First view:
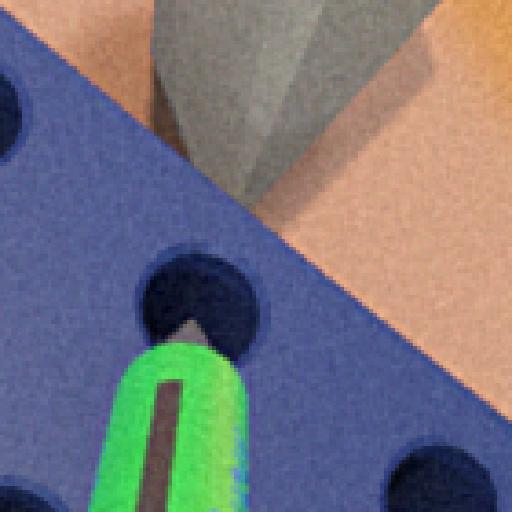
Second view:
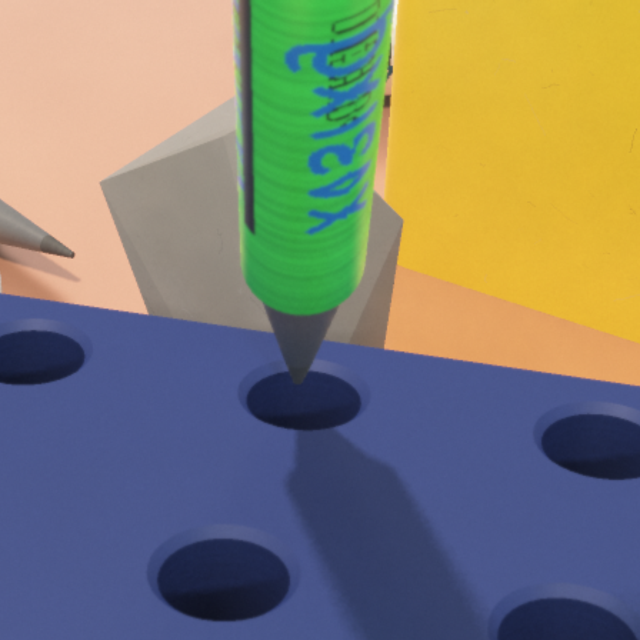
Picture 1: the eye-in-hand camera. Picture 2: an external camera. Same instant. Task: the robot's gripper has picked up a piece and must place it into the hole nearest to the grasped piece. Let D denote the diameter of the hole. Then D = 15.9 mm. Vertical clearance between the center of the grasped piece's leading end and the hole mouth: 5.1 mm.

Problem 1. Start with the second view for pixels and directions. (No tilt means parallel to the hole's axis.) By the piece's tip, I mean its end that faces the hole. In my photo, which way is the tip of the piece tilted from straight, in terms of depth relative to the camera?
Away from the camera
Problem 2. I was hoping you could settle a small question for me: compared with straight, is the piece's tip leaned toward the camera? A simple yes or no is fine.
No
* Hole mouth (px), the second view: [303, 393]
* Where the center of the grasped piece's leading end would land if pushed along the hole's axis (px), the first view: [182, 336]
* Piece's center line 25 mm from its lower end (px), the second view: [301, 292]
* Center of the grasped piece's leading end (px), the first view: [191, 326]
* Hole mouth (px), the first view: [203, 308]
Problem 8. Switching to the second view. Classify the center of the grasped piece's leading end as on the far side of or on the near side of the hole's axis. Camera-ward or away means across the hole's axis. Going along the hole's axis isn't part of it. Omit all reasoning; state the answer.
Near side
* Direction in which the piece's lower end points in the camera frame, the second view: [0.05, 0.34, 0.94]
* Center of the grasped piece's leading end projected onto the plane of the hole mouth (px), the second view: [296, 411]
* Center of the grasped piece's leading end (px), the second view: [297, 379]
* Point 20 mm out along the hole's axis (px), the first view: [241, 265]
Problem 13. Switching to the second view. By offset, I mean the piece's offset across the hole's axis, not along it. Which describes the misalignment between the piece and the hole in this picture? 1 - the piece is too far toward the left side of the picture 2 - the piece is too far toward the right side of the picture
1
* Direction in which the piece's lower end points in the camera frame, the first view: [-0.02, -0.01, 1.00]
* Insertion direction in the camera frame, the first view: [-0.27, 0.47, 0.84]
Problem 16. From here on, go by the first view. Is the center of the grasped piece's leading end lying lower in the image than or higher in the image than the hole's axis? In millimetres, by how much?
4 mm lower
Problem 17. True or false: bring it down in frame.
False
